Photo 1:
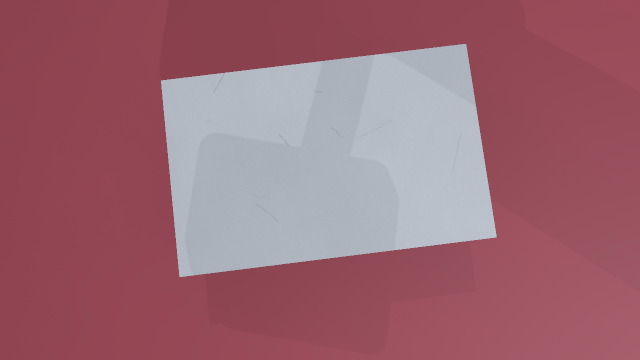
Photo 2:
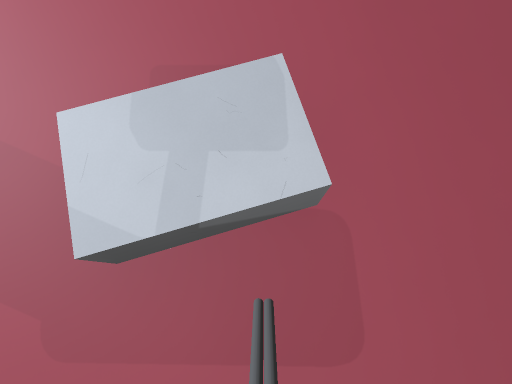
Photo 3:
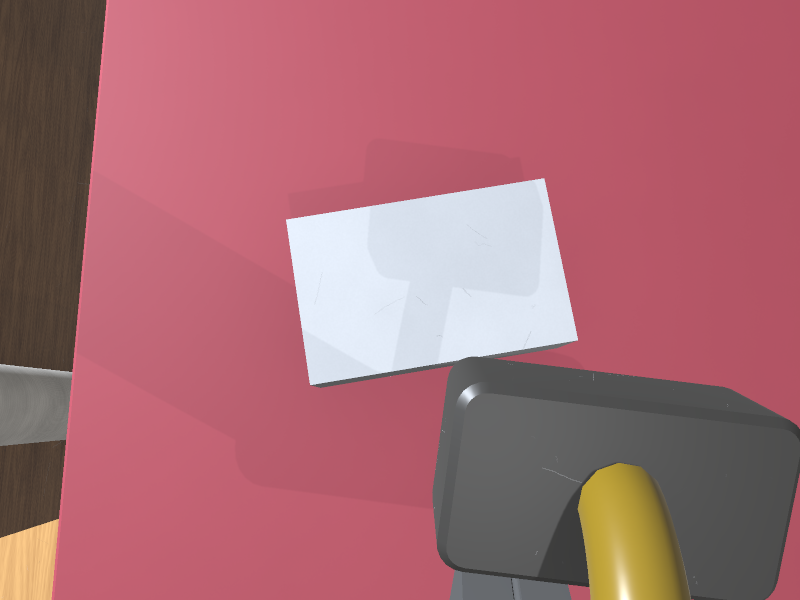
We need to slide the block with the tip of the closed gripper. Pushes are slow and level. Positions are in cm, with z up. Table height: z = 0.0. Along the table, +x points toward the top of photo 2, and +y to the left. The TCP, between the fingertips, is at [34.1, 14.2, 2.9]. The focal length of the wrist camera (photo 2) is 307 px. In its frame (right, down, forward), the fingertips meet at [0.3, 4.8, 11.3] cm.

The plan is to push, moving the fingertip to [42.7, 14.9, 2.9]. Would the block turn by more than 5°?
Yes

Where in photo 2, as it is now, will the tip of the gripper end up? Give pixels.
[245, 114]

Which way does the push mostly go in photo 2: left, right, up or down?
up

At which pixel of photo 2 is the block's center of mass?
[196, 162]

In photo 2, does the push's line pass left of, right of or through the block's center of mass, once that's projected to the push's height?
Right of it

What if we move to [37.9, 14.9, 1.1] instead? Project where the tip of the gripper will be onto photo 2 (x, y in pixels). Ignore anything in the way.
[246, 228]

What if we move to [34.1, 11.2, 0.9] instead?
[332, 317]

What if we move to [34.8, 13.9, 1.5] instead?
[269, 299]

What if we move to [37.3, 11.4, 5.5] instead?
[352, 224]

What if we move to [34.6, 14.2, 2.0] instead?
[263, 306]

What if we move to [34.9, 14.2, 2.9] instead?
[263, 299]

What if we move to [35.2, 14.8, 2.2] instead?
[247, 290]
